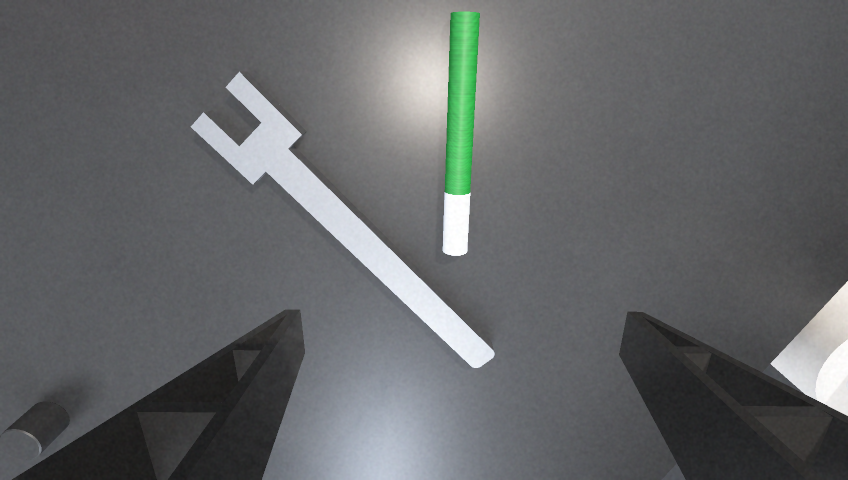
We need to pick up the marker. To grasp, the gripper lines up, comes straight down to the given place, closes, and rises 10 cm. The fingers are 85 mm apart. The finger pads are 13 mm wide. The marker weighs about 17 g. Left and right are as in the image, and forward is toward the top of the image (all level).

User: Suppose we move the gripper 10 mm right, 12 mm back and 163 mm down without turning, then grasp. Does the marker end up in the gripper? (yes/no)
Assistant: no

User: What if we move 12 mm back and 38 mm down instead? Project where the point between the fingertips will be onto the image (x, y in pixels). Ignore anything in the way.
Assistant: (453, 300)
